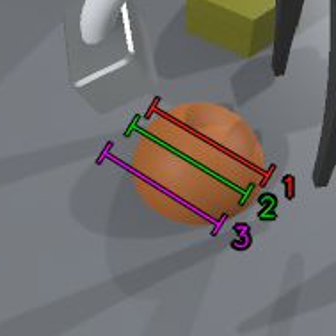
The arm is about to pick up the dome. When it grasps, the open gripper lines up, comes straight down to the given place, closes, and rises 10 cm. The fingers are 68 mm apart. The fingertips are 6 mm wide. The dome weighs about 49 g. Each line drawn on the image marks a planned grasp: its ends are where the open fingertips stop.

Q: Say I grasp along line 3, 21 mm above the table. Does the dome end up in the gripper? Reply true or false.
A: false
